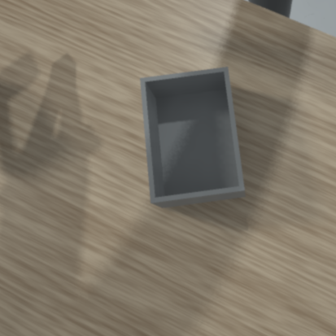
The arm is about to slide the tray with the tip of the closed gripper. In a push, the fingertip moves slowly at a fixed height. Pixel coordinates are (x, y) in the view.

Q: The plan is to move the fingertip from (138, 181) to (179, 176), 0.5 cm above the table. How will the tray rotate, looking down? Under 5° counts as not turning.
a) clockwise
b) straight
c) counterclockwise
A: c

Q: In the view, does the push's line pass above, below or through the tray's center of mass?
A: Below it

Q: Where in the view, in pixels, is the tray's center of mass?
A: (195, 140)

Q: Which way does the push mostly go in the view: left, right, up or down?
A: right
